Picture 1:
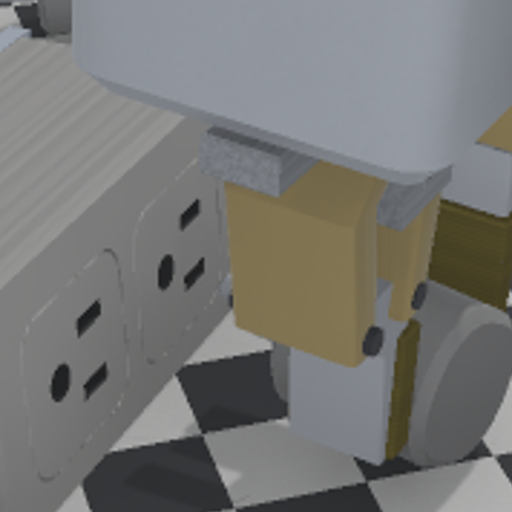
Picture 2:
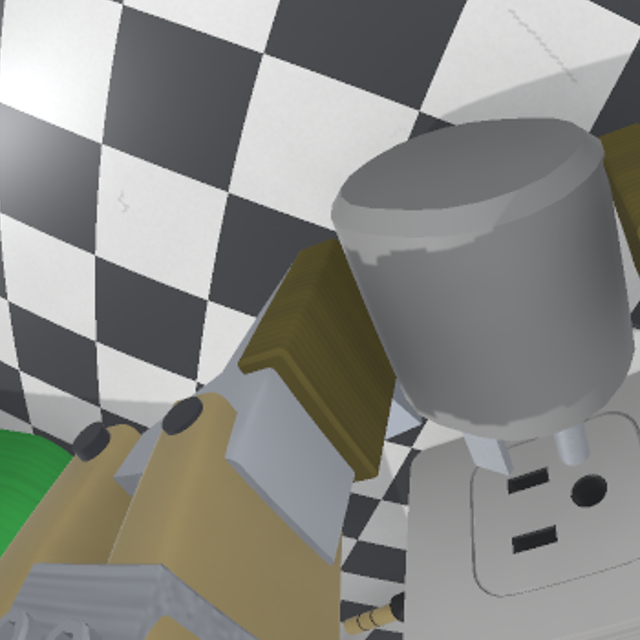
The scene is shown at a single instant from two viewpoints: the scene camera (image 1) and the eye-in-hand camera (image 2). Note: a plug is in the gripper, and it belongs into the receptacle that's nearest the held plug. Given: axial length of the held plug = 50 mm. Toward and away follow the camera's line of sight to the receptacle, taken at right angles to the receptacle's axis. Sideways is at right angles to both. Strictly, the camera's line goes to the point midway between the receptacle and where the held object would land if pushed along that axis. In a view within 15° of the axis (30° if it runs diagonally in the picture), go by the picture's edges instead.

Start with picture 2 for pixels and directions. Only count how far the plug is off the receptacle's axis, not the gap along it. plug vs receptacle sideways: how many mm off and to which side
3.8 mm, right
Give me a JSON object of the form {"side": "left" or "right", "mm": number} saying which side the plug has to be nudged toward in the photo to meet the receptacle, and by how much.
{"side": "left", "mm": 3.8}
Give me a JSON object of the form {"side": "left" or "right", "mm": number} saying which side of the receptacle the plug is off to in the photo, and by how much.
{"side": "right", "mm": 3.8}
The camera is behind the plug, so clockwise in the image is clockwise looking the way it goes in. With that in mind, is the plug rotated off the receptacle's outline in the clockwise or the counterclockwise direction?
It's rotated off in the clockwise direction.
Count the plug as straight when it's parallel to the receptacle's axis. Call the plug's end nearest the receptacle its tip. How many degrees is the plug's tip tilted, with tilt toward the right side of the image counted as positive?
-14°
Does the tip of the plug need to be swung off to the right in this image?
Yes.
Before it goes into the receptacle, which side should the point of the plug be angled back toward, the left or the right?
It should be angled back toward the right.
